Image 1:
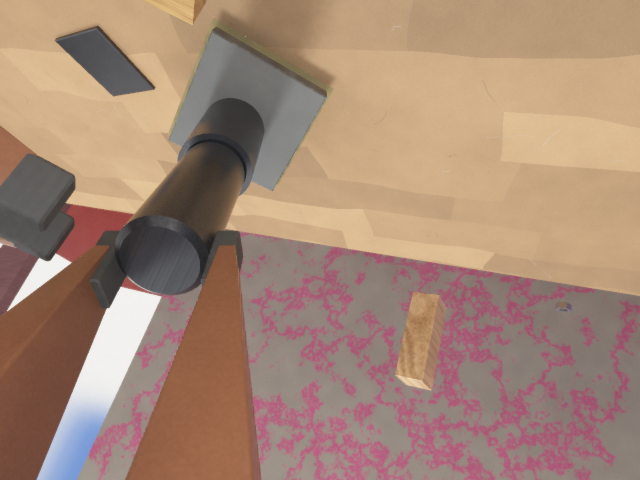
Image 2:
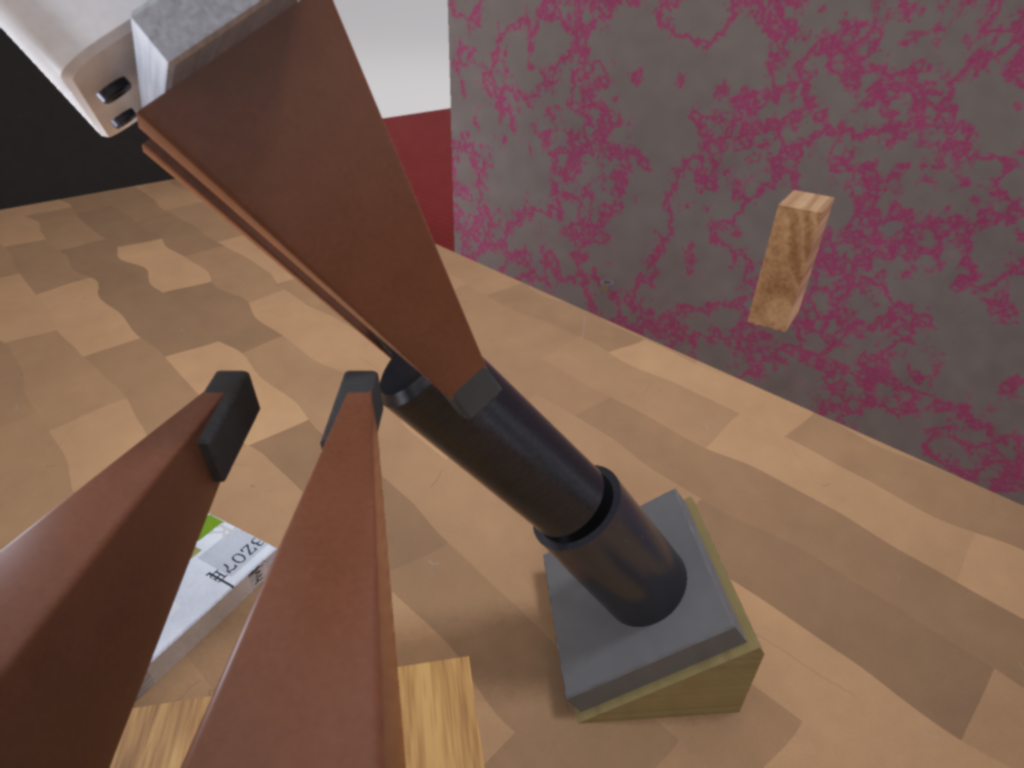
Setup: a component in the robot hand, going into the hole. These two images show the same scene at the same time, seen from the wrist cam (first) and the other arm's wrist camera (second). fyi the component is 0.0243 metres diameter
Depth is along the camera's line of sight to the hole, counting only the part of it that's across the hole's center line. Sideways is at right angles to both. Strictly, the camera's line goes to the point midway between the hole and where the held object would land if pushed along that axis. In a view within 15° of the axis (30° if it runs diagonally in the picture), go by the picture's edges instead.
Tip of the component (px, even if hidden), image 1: (214,171)
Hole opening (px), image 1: (215,169)
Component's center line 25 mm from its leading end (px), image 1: (198,197)
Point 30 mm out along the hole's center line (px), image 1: (197,207)
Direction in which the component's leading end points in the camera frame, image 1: [0.00, -0.49, 0.87]
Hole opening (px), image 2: (575,505)
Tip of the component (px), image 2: (571,501)
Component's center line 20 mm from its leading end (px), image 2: (529,464)
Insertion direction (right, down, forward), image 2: [0.56, 0.66, 0.50]
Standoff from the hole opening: 2.2 mm
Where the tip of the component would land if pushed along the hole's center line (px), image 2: (575,505)
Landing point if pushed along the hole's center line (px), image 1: (215,169)

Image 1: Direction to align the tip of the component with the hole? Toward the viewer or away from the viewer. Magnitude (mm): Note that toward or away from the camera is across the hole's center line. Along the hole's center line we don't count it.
0.0 mm

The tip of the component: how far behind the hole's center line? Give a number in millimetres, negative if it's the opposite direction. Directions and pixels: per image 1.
0.0

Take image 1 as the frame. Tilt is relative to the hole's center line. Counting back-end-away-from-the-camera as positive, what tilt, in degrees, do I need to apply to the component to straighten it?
5 degrees

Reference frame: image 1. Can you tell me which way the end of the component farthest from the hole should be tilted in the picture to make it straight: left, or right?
Right
